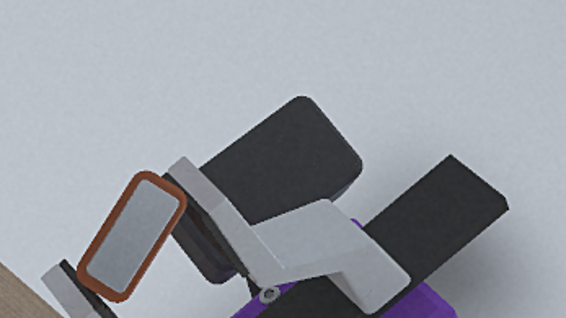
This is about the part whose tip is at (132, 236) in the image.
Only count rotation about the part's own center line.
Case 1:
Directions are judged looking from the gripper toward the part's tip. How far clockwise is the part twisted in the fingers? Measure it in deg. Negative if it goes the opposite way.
+17
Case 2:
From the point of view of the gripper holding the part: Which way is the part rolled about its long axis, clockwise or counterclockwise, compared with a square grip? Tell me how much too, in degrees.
clockwise, 17°
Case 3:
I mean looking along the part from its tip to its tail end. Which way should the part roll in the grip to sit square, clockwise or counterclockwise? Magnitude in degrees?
clockwise, 17°
